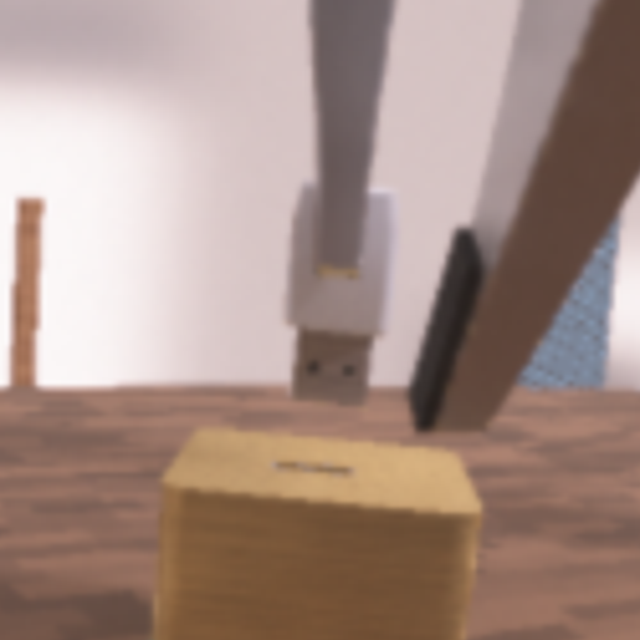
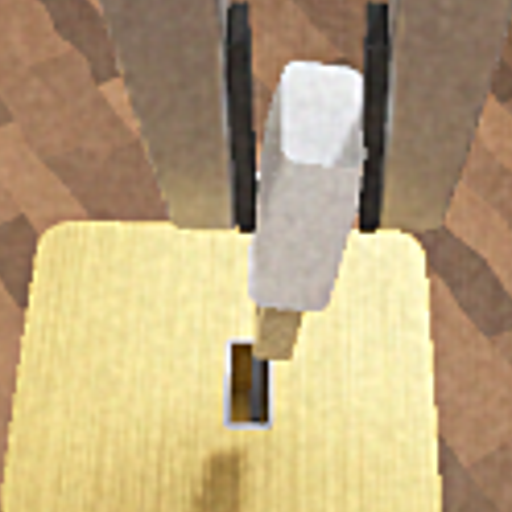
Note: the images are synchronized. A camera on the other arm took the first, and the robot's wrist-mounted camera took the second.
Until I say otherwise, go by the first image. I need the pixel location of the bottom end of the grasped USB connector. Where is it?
[328, 400]
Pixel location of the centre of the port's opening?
[313, 468]
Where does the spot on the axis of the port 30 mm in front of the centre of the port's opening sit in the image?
[328, 283]
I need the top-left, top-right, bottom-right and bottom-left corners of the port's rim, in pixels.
[276, 462], [351, 468], [351, 474], [275, 467]
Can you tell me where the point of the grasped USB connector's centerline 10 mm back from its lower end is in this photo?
[334, 339]
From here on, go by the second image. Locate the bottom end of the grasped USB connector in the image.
[272, 319]
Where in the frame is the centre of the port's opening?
[249, 382]
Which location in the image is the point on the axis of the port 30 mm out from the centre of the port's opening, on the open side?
[252, 227]
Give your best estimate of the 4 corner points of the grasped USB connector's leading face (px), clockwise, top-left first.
[254, 278], [292, 282], [291, 362], [252, 359]
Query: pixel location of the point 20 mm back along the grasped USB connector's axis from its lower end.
[300, 206]
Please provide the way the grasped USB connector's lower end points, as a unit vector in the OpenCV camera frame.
[-0.18, 0.58, 0.79]
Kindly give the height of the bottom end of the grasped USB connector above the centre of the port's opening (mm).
11.6
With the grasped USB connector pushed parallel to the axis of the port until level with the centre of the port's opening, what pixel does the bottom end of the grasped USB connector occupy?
[270, 374]
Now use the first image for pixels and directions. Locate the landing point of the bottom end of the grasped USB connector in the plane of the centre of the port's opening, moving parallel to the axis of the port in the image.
[321, 472]
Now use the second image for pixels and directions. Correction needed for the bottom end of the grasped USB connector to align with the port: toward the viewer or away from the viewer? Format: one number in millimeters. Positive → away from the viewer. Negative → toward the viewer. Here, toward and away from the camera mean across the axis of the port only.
-1.4
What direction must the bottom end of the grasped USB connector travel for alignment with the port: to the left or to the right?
left
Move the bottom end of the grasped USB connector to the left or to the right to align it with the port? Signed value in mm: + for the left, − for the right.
2.6
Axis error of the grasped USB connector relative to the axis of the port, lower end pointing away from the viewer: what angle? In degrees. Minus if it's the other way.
-1
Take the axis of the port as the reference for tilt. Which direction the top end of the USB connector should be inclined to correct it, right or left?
It should be inclined to the left.
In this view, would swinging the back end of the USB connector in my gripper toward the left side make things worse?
No
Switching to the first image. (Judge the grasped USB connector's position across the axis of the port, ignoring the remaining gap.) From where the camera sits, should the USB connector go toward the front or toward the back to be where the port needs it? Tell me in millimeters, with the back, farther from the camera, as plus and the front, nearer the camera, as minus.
+2.6 mm
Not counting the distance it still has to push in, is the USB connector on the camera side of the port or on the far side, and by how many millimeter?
On the camera side, 2.6 mm.
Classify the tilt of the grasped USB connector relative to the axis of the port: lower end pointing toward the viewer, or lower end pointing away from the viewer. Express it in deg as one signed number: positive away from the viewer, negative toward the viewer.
7
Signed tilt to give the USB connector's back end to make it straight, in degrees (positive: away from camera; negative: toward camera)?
+7°
